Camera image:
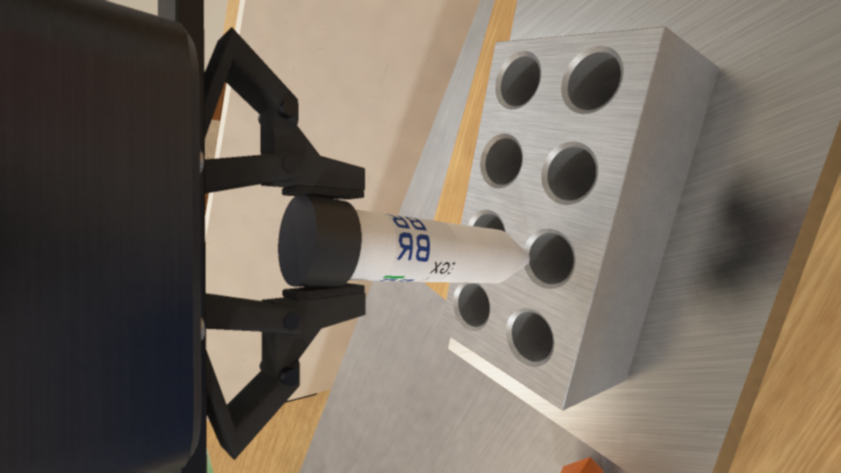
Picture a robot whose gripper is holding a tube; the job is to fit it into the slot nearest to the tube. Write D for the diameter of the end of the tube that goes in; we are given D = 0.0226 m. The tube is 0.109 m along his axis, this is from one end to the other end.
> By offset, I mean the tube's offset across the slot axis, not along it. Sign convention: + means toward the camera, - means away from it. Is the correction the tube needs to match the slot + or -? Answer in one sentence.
The correction is +.

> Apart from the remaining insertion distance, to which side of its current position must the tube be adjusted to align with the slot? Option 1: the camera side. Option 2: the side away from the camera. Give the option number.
1

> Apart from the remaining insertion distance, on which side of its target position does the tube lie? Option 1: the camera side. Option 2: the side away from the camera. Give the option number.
2

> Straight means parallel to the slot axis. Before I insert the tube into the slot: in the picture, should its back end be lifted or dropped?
Dropped

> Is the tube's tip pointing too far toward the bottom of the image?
Yes

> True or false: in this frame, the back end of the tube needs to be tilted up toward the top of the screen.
False
